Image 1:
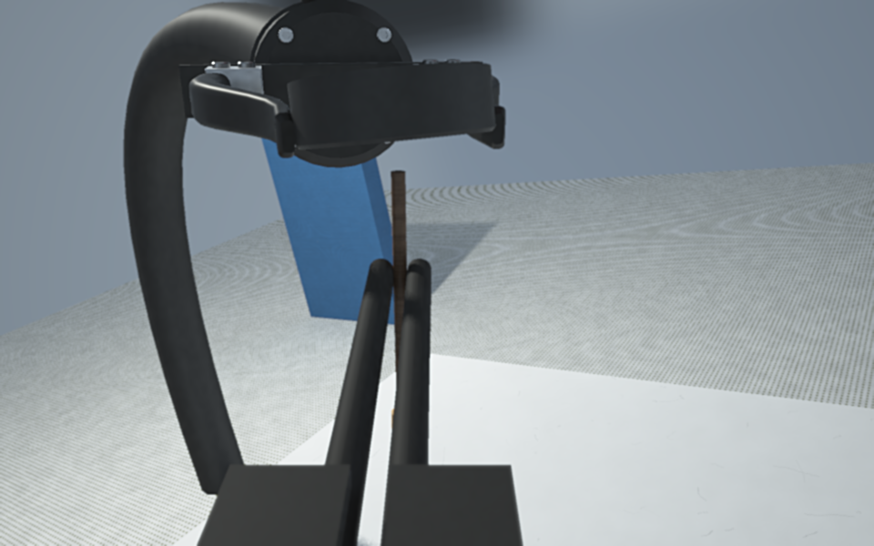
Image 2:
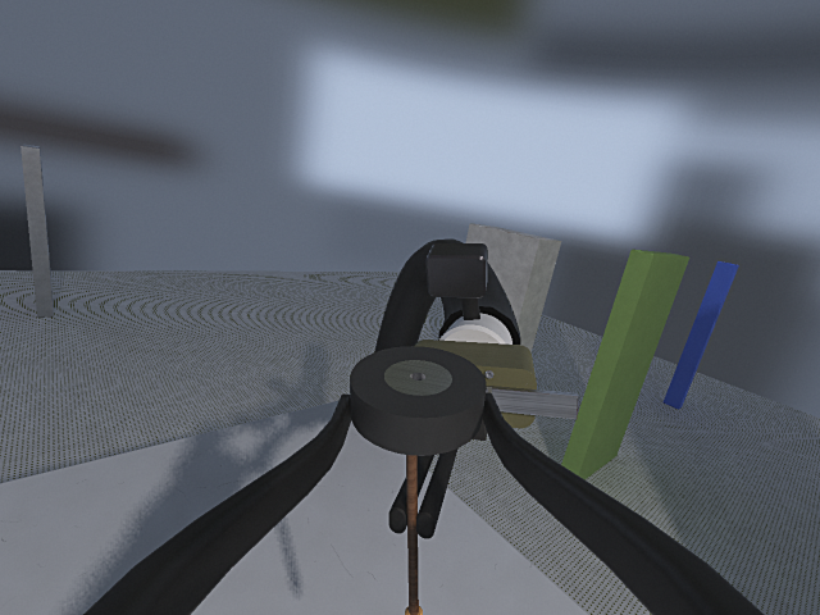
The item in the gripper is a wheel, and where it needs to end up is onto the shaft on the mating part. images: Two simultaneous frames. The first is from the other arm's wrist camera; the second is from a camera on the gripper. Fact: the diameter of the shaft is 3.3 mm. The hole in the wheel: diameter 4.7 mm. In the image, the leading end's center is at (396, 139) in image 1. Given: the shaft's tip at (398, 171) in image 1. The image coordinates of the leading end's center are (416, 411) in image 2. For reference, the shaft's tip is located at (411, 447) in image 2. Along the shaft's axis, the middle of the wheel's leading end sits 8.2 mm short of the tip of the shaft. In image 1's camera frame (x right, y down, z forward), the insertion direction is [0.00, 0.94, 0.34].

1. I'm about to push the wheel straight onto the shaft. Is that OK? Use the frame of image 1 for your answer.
No. Swing the wheel's back end 5.0 degrees to the right and 8.1 degrees toward the viewer, pivoting on its leading end. Move the wheel 7.4 mm away from the viewer. Then slide it straight on.
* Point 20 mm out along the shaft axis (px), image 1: (396, 79)
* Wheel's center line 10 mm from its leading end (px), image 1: (391, 90)
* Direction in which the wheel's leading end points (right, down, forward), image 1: [0.09, 0.97, 0.21]
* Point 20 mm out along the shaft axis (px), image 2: (410, 386)
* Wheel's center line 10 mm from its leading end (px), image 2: (417, 384)
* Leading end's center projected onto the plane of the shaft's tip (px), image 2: (416, 435)
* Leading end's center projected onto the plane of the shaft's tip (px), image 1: (397, 178)
